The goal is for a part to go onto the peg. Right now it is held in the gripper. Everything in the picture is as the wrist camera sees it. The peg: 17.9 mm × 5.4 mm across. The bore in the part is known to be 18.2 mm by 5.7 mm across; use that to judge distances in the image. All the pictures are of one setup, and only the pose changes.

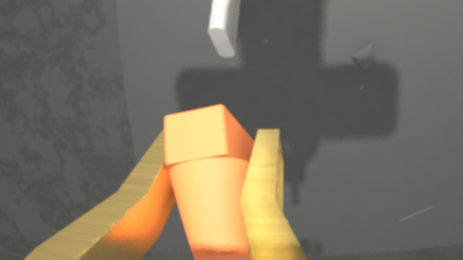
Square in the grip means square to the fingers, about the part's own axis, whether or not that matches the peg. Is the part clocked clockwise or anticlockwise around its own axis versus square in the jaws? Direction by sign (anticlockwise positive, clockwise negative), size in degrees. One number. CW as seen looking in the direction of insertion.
7

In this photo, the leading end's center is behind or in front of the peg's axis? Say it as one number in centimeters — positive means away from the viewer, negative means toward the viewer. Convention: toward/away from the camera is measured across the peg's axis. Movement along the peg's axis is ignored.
-0.01

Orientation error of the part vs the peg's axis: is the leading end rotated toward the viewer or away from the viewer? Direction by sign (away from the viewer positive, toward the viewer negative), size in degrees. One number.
5

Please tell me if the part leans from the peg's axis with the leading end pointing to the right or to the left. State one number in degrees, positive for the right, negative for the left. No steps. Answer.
-8

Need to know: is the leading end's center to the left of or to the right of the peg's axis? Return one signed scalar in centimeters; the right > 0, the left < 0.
0.00
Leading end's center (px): [213, 130]
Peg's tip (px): [221, 43]

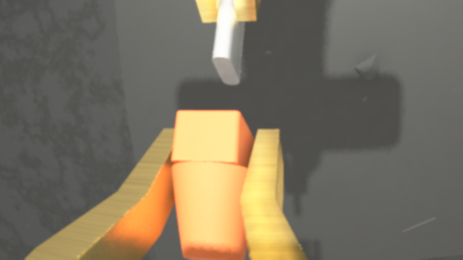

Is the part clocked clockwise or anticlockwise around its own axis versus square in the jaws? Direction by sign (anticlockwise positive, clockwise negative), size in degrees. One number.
0

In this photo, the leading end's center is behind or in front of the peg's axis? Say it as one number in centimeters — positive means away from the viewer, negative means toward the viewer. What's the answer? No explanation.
0.00

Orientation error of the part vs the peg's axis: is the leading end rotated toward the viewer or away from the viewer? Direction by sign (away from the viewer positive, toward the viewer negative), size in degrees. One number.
0

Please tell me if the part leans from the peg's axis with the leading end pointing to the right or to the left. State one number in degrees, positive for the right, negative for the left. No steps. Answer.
0

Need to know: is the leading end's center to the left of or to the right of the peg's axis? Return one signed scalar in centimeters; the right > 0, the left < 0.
0.00
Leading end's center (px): [221, 130]
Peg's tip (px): [226, 71]

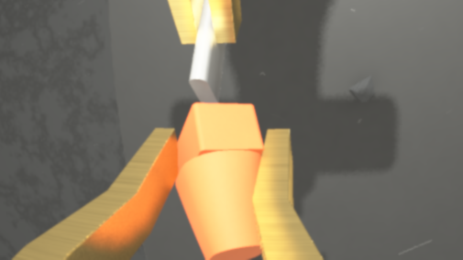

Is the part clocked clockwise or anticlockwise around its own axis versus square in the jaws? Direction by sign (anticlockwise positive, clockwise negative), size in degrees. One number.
-29

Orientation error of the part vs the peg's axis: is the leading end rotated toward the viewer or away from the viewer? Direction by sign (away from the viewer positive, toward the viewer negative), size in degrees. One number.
7

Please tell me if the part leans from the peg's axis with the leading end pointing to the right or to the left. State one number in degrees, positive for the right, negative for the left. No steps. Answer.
-14

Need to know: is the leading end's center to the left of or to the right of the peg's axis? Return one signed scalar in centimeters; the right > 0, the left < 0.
0.31
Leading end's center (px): [210, 130]
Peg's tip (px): [204, 93]

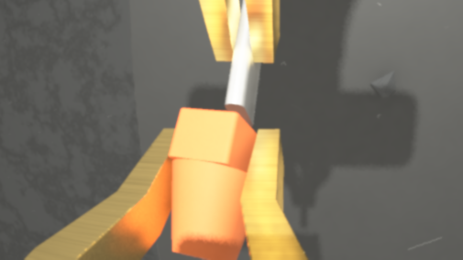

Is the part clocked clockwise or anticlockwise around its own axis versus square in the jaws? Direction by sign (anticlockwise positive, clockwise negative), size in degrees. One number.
9

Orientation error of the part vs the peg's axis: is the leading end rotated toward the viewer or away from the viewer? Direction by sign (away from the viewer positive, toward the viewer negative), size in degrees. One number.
-1

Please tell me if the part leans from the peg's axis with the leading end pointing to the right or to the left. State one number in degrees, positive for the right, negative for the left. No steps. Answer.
4

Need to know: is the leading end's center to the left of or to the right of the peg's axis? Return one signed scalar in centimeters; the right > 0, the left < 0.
-0.23
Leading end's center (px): [229, 130]
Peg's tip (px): [239, 116]

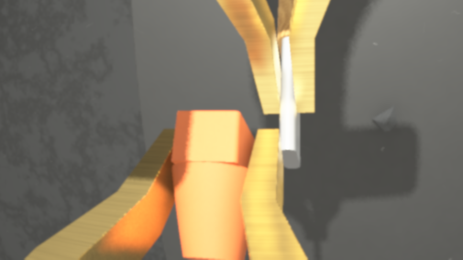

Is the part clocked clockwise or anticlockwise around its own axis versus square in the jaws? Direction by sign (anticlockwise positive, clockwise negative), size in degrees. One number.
0

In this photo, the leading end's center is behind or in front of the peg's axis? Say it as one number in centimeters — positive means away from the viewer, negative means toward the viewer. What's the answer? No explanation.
-2.35

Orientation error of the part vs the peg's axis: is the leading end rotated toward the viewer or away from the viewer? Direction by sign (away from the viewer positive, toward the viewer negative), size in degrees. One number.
-5

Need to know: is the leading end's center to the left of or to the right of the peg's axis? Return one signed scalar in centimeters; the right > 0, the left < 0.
-2.11
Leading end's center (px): [221, 130]
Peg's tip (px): [290, 159]

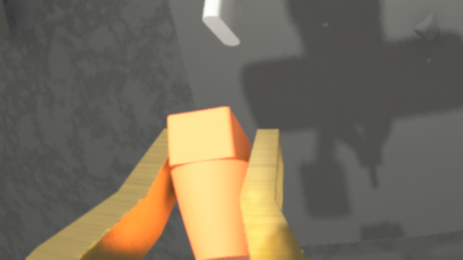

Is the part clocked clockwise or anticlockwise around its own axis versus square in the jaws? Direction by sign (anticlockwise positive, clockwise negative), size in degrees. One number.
0

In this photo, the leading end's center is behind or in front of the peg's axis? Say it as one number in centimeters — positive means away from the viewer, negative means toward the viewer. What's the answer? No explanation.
0.77

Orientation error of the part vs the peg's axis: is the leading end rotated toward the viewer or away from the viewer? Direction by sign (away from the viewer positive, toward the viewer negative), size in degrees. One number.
5

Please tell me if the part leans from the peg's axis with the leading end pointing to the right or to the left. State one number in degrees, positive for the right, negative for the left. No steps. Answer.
-8

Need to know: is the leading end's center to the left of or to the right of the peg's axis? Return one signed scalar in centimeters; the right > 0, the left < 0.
-0.04
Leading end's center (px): [212, 130]
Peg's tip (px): [221, 31]

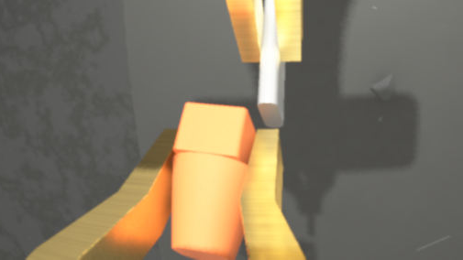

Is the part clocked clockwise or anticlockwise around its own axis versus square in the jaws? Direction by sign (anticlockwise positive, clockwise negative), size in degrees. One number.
0

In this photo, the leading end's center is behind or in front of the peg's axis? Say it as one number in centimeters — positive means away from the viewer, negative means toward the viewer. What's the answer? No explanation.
0.24

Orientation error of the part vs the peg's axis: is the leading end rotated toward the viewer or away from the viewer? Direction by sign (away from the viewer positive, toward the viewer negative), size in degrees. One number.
3

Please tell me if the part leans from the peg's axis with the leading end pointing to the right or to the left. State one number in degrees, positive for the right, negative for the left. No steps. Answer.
7

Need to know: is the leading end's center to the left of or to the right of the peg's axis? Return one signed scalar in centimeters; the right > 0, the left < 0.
-1.20
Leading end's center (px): [227, 130]
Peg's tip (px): [271, 115]

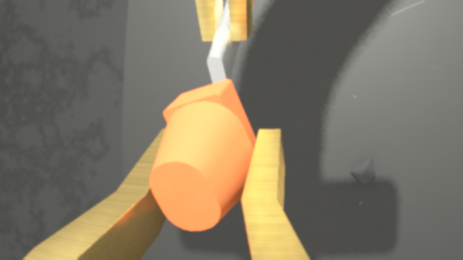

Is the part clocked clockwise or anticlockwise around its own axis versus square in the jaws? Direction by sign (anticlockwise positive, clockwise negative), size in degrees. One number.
17

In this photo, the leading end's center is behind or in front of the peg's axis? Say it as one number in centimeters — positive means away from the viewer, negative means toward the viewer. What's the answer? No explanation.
-0.90

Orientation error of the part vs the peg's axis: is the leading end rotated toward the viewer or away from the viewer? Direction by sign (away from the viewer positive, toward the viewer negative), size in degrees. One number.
25

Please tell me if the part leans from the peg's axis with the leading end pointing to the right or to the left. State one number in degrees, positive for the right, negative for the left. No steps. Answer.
10

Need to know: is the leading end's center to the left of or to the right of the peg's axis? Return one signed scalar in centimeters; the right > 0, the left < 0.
0.60
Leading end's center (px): [224, 132]
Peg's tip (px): [218, 75]
